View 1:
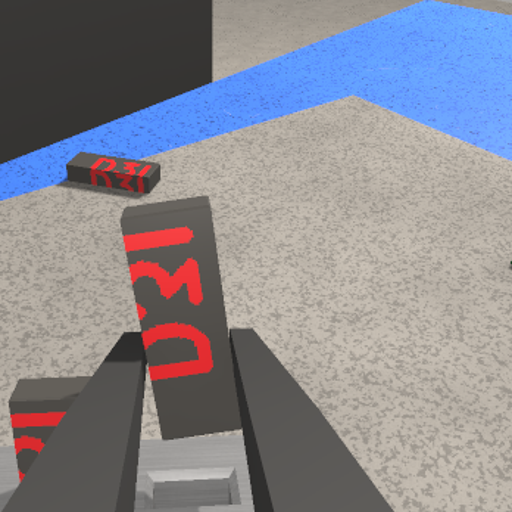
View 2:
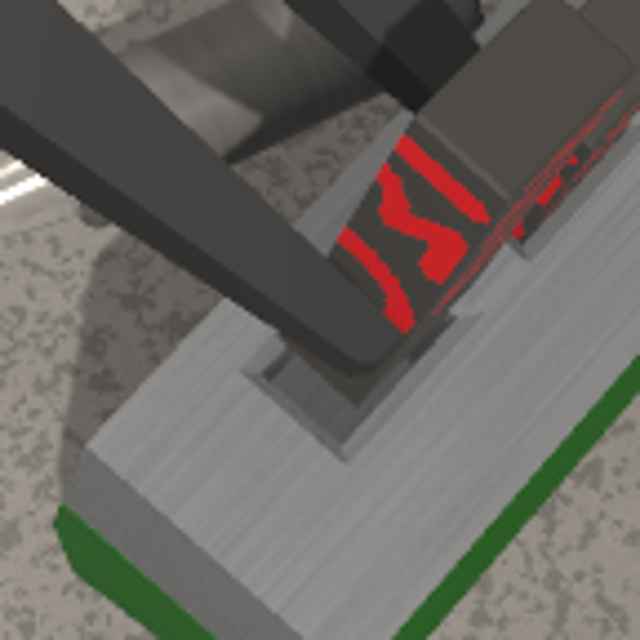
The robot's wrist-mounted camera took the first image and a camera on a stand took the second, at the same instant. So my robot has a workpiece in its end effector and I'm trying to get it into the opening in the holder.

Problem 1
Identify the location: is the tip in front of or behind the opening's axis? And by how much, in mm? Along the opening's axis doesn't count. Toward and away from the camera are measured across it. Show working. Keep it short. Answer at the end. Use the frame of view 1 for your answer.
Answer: View 1: tip at (201, 424), opening at (191, 487)
View 2: tip at (374, 313), opening at (363, 341)
Let g be the gap along the axis, d the offset away from view 1's camera, and s the offset to the right in view 1
s ≈ 2.4 mm
In view 1 it looks 11.8 mm out along the axis: 0.81 g + 0.59 d - 0.01 s = 11.8
In view 2 it looks -0.6 mm across the axis (right is positive): 0.99 d - 0.16 s = -0.6
Solving: g = 14.8 mm, d = -0.2 mm
=> in front, 0.2 mm

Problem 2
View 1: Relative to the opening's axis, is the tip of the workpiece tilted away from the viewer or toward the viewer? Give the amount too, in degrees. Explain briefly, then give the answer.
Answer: If it were straight, the workpiece would be seen about 59° from end-on
It's seen about 59° from end-on
Its tail end leans 59 - 59 = 0°
=> 0 degrees

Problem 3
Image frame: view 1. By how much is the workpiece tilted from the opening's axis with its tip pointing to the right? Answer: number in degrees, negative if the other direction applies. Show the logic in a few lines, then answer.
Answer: Tip at (201, 424)
30 mm back along its center line: (177, 279)
If it were straight, that would be at (197, 277)
The difference has a component of 20.4 px to the left
At about 5.61 px/mm, that's 20.4 / 5.61 = 3.6 mm
Its tail end leans asin(3.6 / 30) = 7° that way, so its tip points to the right
=> 7

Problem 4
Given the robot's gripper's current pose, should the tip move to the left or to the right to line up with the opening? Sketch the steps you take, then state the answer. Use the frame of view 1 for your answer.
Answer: Tip at (201, 424), opening at (191, 487)
Gap along the axis ≈ 14.7 mm
Pushed straight in, it lands at (203, 487)
Its miss has a component of 11.6 px to the right
Scale that way ≈ 4.92 px/mm
Offset = 11.6 / 4.92 = 2.4 mm
=> left
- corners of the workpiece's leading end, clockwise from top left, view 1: (163, 417), (238, 407), (242, 430), (162, 442)
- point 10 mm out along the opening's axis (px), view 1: (190, 444)
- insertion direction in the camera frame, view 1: [0.02, 0.93, 0.35]
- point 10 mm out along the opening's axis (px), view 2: (384, 310)
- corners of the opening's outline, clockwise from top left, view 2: (381, 243), (460, 313), (345, 441), (263, 369)
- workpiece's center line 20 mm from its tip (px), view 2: (439, 219)
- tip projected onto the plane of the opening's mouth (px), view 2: (343, 358)
